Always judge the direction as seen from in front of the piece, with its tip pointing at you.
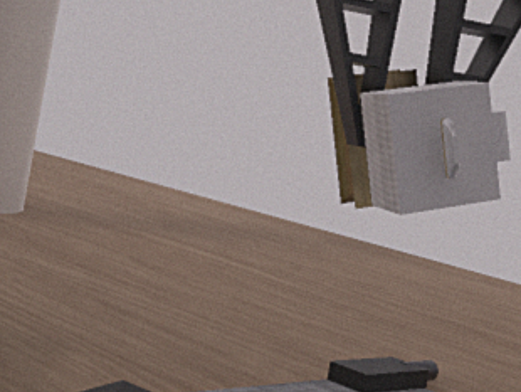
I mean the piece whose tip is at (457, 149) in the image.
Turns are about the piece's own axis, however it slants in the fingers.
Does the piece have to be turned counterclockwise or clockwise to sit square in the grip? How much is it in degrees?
16° clockwise
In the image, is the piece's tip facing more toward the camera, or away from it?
Toward
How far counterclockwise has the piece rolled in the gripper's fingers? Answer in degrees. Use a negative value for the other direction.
16
